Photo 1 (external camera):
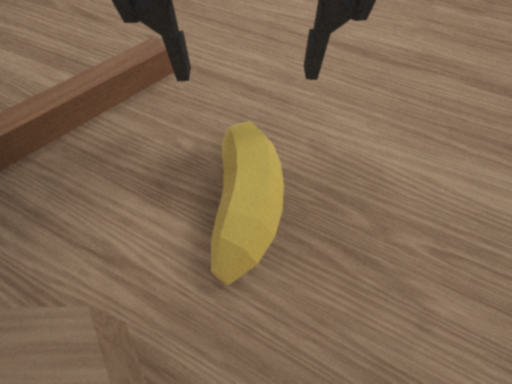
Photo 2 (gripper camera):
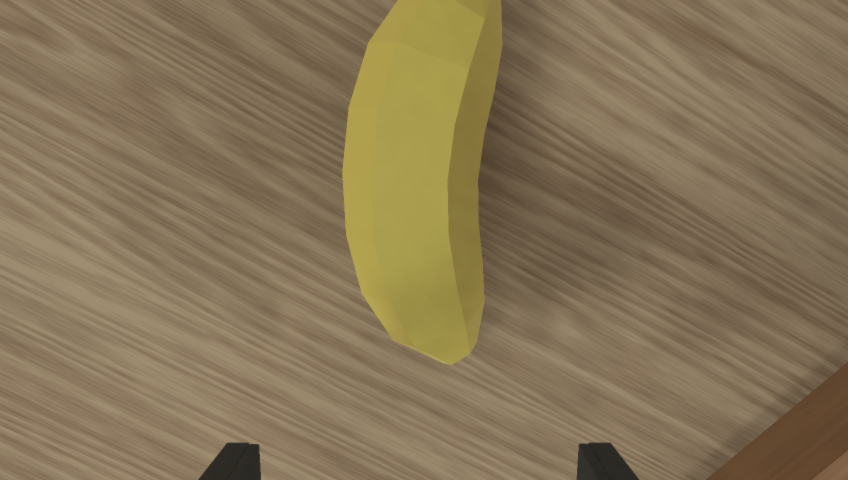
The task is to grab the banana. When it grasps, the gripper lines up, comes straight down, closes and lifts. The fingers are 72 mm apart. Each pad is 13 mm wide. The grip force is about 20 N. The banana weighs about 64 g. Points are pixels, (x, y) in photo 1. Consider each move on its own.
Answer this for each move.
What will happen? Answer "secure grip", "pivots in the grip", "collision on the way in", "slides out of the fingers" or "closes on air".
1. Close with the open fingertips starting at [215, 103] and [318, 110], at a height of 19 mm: closes on air
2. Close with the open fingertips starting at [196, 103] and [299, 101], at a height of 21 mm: closes on air
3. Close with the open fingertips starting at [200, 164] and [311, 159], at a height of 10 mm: secure grip
